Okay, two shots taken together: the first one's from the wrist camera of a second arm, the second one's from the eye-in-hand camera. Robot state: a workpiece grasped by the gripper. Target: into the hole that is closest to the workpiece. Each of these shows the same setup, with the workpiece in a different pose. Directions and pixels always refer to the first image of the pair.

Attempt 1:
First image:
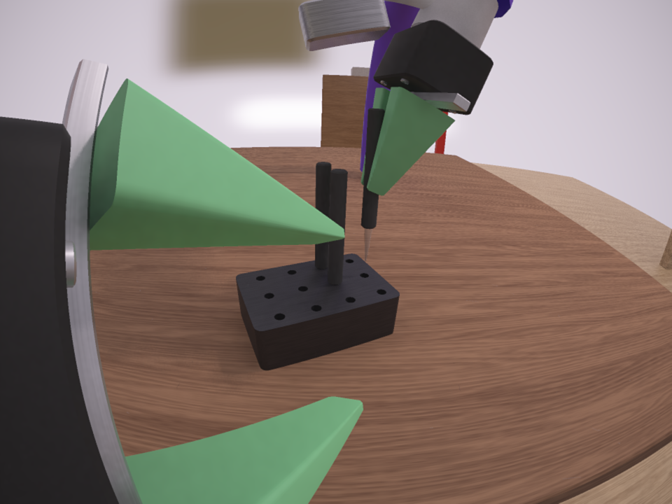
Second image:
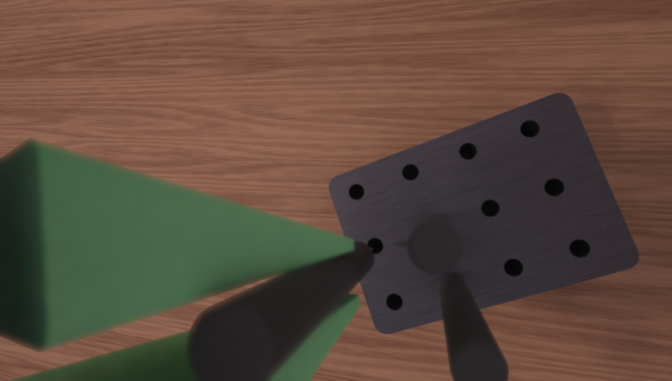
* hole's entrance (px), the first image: (364, 275)
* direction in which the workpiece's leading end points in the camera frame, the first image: [-0.03, 0.89, 0.45]

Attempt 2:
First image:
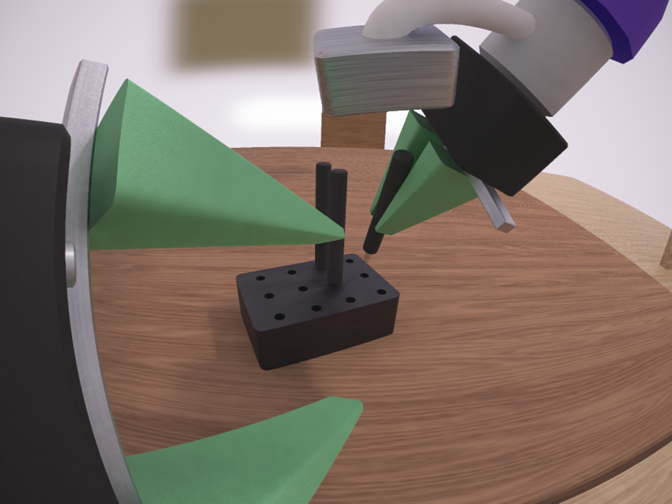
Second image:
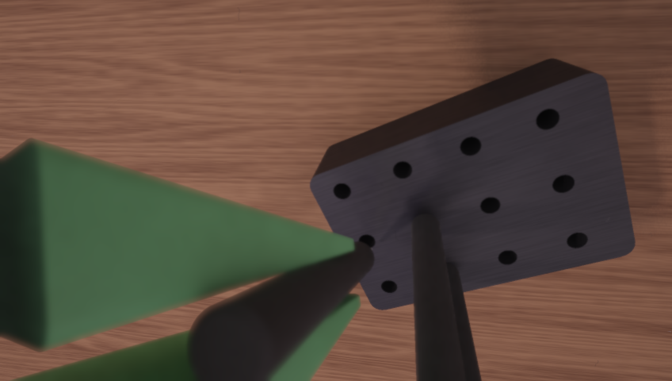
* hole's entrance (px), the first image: (364, 275)
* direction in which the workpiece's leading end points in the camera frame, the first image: [-0.13, 0.56, 0.82]
